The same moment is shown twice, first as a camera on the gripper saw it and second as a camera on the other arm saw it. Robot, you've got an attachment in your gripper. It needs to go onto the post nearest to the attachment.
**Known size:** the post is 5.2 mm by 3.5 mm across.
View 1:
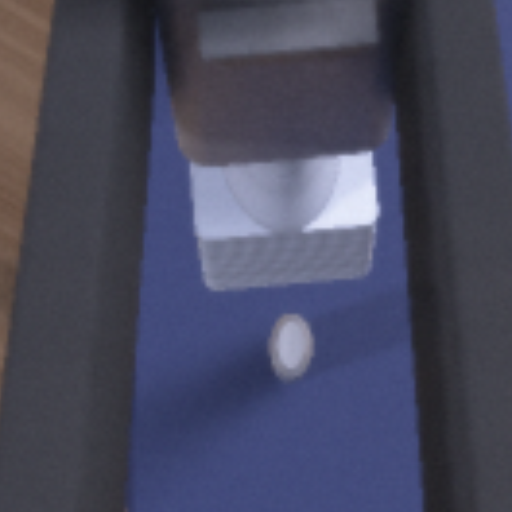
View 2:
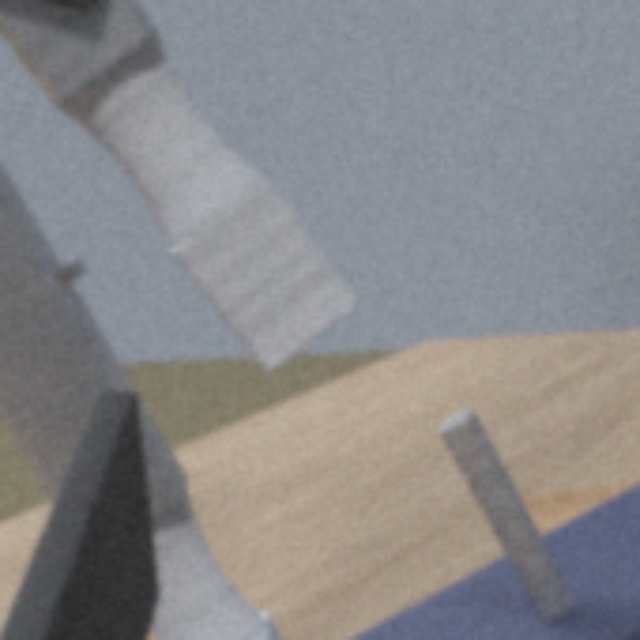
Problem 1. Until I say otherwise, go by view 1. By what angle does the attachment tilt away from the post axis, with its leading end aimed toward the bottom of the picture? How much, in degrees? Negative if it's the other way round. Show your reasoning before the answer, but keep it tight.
Leading end at [279, 192]
30 mm back along its center line: [277, 84]
If it were straight, that would be at [279, 150]
The difference has a component of 66.6 px toward the top of the picture
At about 15.42 px/mm, that's 66.6 / 15.42 = 4.3 mm
Its back end leans asin(4.3 / 30) = 8° that way, so its leading end points toward the bottom of the picture
Final answer: 8
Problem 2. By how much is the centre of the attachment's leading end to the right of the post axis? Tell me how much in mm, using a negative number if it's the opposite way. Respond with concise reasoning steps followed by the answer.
Leading end at [279, 192], post at [291, 345]
Gap along the axis ≈ 18.2 mm
Pushed straight on, it lands at [280, 212]
Its miss has a component of 10.9 px to the left
Scale that way ≈ 12.09 px/mm
Offset = 10.9 / 12.09 = 0.9 mm
Final answer: -0.9
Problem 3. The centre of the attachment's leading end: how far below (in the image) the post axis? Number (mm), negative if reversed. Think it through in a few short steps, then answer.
Leading end at [279, 192], post at [291, 345]
Gap along the axis ≈ 18.2 mm
Pushed straight on, it lands at [280, 212]
Its miss has a component of 133.1 px toward the top of the picture
Scale that way ≈ 12.2 px/mm
Offset = 133.1 / 12.2 = 10.9 mm
Final answer: -10.9
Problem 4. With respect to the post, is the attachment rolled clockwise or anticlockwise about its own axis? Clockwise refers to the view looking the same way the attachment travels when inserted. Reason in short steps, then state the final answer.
Across its leading end, its midline runs from [197, 199] to [362, 184]
Matched to the post, that would run from [197, 192] to [362, 192]
So it's rolled about 5° anticlockwise
Final answer: Anticlockwise
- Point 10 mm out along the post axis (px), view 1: [291, 341]
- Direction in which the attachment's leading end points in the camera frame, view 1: [0.01, 0.34, 0.94]
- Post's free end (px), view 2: [455, 417]
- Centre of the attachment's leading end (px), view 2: [310, 334]
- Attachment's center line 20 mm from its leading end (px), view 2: [209, 203]
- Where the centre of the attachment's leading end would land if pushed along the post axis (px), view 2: [380, 459]
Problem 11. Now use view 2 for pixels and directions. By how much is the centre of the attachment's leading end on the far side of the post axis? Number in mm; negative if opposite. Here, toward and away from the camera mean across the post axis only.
-0.6
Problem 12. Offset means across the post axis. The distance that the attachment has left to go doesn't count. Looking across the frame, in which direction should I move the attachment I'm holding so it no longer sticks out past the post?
To the right.
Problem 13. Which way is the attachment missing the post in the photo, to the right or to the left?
It's missing it to the left.
